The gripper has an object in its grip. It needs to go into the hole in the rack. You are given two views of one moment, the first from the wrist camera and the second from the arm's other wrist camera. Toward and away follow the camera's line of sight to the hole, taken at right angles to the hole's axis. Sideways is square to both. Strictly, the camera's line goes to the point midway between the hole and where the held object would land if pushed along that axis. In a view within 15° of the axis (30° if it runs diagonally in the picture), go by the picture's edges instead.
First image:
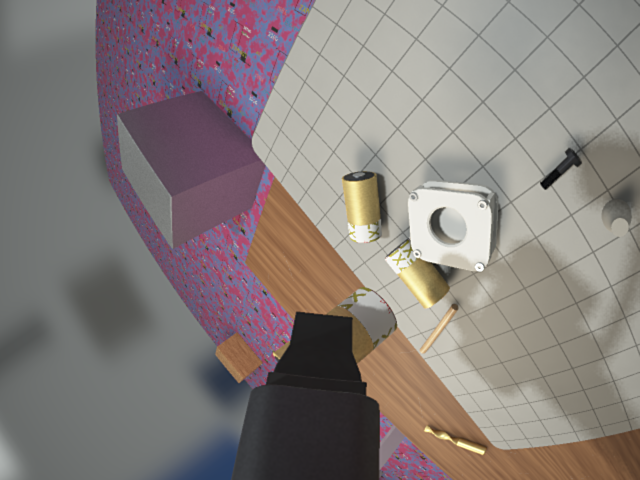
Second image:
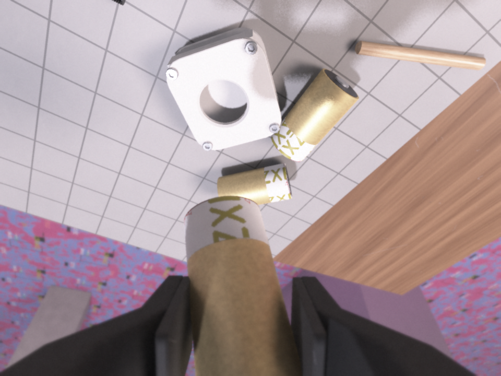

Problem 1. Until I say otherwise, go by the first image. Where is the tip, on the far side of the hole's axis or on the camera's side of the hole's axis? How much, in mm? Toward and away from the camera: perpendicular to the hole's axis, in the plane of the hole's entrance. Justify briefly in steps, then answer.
The first image: tip at (377, 309), hole at (446, 227)
The second image: tip at (222, 217), hole at (223, 104)
Let g be the gap along the axis, d the offset away from the first image's camera, and s the offset to the right in the first image
s ≈ 2.0 mm
In the first image it looks 48.9 mm out along the axis: 0.54 g + 0.84 d - 0.01 s = 48.9
In the second image it looks 5.0 mm across the axis (right is positive): 0.99 d + 0.15 s = 5.0
Solving: g = 83.2 mm, d = 4.7 mm
Answer: Far side, 4.7 mm
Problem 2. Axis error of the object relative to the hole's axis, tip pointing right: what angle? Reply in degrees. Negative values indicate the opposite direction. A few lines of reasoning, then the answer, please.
Tip at (377, 309)
10 mm back along its center line: (361, 322)
If it were straight, that would be at (365, 322)
The difference has a component of 2.2 px left
At about 2.21 px/mm, that's 2.2 / 2.21 = 1.0 mm
Its tail end leans asin(1.0 / 10) = 6° that way, so its tip points right
Answer: 6
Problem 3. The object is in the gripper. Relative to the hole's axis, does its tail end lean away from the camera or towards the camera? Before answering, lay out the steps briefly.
If it were straight, the object would be seen about 52° from end-on
It's seen about 66° from end-on
Its tail end leans 66 - 52 = 14° away from the camera, so its tip points towards the camera
Answer: Away
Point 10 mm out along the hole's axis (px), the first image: (441, 233)
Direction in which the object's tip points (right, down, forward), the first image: [0.77, -0.51, 0.39]
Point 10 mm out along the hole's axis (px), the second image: (222, 113)
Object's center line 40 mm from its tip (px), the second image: (244, 348)
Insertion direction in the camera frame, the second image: [-0.01, -0.68, 0.73]
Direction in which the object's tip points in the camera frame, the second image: [-0.20, -0.78, 0.59]
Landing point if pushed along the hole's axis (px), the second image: (232, 104)
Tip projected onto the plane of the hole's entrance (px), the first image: (445, 234)
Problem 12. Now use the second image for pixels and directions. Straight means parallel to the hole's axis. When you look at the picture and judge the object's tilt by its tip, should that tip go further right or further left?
The tip should go further right.
